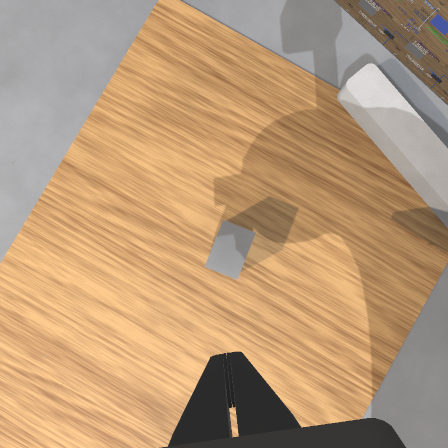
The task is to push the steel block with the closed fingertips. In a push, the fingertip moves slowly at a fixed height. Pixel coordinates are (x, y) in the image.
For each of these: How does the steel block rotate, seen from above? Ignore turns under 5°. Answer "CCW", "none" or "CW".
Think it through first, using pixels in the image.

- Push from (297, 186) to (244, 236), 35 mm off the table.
Center of mass: (229, 249)
The line of the push goes through the center of mass.
That leaves almost no lever to turn it.
Answer: none
